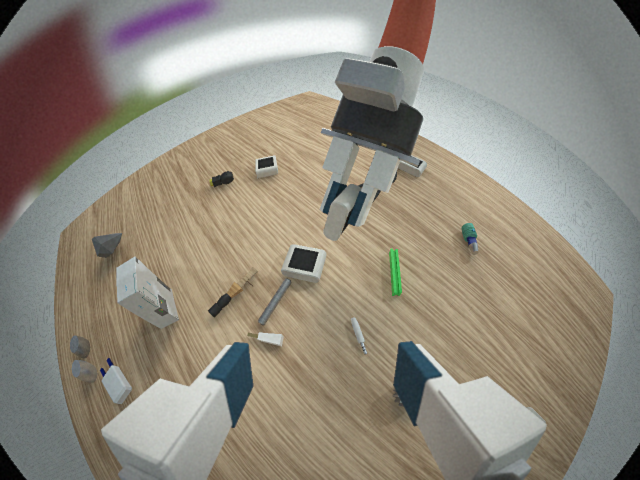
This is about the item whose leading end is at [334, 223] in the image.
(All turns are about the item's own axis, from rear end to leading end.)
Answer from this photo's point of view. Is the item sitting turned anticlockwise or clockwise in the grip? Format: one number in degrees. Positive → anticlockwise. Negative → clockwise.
-6
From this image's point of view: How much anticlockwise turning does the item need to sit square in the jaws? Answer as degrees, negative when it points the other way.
6
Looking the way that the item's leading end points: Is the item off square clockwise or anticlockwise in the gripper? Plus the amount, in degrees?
anticlockwise, 6 degrees
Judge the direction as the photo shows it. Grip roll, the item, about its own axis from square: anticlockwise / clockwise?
clockwise
